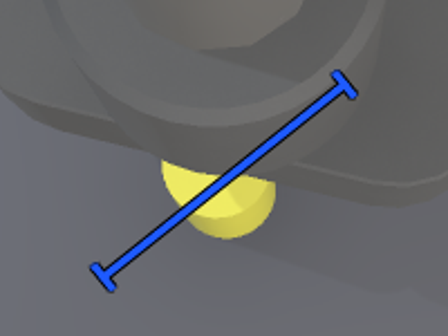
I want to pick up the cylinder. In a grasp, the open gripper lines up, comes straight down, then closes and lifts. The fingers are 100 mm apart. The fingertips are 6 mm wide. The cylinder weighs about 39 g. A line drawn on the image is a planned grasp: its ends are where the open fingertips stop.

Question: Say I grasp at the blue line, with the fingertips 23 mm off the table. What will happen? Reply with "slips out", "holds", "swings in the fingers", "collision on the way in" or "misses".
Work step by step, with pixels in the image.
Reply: Open fingertips: [103, 277] and [344, 84]
Way in: clear.
The fingers overlap it by 26 mm from their tips.
Width at the pads: 33 mm
Once gripped, the pads press on it head-on.
Weight: about 39 g
Center of mass: [221, 177], 1 mm horizontally from the middle of where it's gripped
The pads can hold that.
Answer: holds
